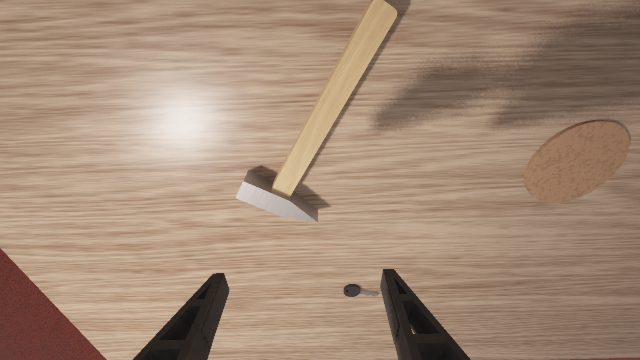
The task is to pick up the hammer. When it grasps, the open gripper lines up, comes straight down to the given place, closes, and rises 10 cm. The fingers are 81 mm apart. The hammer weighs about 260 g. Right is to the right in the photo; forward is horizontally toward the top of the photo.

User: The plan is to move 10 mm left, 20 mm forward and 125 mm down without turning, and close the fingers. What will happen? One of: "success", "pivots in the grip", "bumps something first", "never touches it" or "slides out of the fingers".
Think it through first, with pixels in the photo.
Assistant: Open fingertips: (253, 148) and (342, 146)
Their height above the table: 7 mm
Way in: clear.
The fingers overlap it by 9 mm from their tips.
Width at the pads: 27 mm
Once gripped, the pads press on it head-on.
Weight: about 260 g
Center of mass: (279, 188), 50 mm horizontally from the middle of where it's gripped
The pads can hold that.
Answer: success
